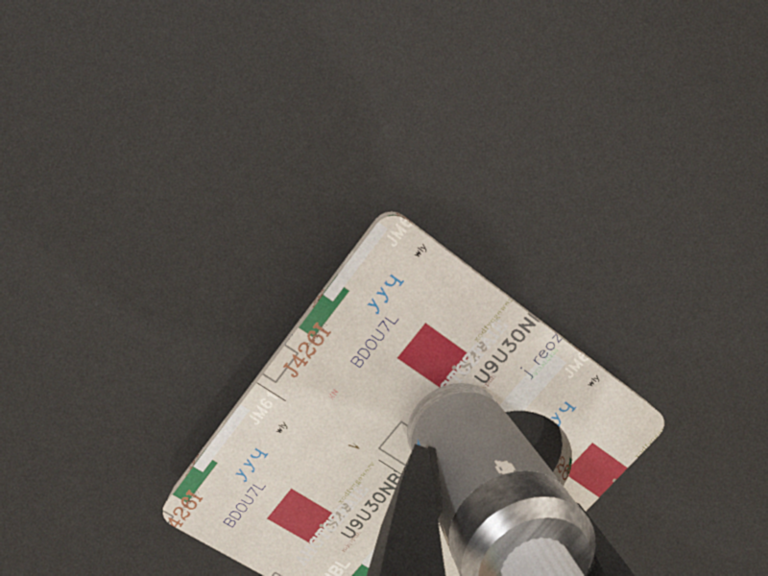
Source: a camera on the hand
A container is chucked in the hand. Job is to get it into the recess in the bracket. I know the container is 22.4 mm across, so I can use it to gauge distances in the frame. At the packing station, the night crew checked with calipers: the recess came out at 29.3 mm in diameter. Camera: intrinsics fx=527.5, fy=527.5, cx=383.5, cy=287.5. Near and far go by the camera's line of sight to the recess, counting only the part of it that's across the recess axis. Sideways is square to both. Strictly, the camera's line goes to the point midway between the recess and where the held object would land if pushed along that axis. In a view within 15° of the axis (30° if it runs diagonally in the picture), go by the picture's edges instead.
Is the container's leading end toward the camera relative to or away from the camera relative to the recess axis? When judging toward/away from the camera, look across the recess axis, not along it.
Toward
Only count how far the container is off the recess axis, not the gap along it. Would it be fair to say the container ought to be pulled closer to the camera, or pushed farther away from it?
pushed
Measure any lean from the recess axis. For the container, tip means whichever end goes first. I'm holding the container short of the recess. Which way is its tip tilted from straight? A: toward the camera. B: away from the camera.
A
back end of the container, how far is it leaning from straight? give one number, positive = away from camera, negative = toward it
+3°
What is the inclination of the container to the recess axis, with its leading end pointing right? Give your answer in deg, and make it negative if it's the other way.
-6
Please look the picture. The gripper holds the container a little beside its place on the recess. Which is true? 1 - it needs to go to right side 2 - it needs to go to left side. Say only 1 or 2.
1
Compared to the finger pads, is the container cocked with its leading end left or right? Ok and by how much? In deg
Left, 11°
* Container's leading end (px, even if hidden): x=452, y=423
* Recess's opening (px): x=513, y=464
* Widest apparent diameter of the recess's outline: 120 px
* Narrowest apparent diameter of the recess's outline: 102 px
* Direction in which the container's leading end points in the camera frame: [-0.17, -0.27, 0.95]
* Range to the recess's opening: 13.9 cm
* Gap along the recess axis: 2.3 mm
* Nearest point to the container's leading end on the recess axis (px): x=516, y=470
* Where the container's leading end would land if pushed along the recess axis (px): x=450, y=418
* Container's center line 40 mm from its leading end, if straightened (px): x=498, y=554
